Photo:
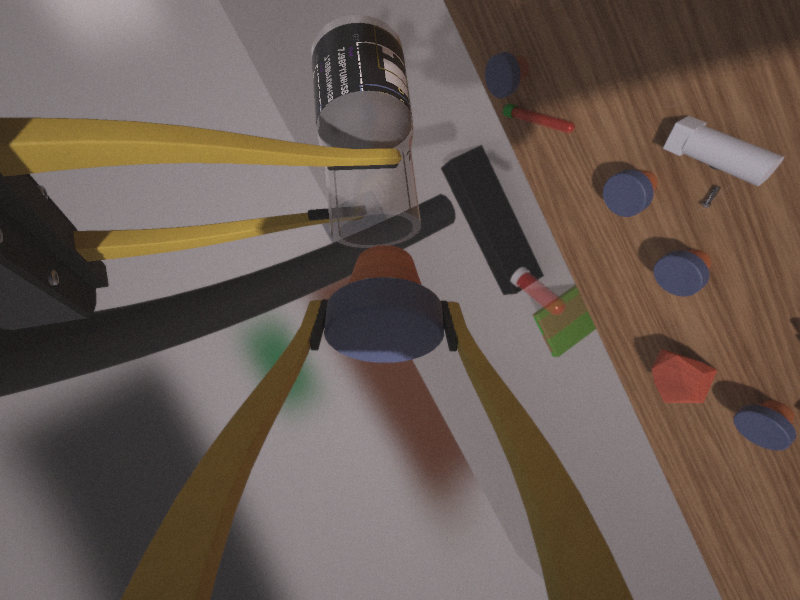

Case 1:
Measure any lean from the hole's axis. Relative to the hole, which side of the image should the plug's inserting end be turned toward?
Left

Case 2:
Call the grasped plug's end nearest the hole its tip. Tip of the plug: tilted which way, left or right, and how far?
6° to the right

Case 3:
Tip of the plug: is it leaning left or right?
Right.

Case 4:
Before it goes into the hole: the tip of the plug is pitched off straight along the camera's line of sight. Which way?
Away from the lens

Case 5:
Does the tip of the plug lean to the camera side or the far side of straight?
It leans to the far side, by 20°.

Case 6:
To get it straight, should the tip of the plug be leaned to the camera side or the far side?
Lean it 20° to the camera side.

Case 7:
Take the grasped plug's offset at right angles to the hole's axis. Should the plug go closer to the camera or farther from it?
Farther

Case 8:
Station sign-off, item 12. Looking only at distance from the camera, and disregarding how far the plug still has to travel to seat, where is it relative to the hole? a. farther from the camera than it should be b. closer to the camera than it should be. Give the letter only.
b

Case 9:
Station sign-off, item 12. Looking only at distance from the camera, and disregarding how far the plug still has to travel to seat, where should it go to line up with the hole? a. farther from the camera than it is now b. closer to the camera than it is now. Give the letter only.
a

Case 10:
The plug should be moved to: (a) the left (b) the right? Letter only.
a
